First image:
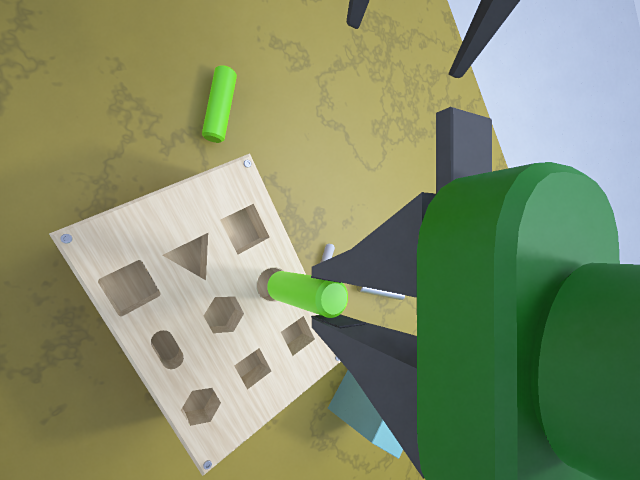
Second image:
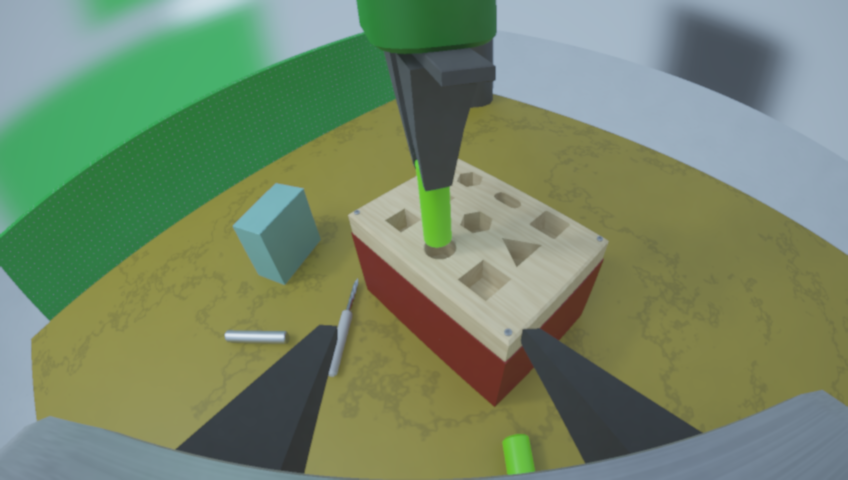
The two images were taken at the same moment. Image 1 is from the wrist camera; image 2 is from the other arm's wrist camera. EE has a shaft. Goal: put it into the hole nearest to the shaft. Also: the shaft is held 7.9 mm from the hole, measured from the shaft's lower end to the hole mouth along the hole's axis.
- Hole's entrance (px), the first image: (273, 284)
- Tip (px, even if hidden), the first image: (279, 285)
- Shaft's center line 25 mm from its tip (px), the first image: (298, 290)
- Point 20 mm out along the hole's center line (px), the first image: (286, 287)
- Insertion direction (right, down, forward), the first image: [-0.49, 0.01, 0.87]
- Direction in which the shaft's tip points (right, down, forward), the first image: [-0.49, 0.01, 0.87]
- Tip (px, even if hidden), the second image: (437, 239)
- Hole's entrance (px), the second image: (440, 247)
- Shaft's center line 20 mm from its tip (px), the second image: (436, 216)
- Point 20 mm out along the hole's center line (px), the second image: (439, 225)
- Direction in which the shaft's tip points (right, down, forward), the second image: [0.08, 0.71, 0.69]
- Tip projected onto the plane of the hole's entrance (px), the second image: (438, 247)
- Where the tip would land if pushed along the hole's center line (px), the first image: (275, 284)

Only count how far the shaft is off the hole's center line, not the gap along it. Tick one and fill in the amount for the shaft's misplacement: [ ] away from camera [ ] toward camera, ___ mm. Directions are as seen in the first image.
Away from camera, 1 mm

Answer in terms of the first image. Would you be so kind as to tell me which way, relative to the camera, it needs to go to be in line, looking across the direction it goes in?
Toward the camera

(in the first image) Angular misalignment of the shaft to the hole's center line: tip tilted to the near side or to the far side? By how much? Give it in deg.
0°
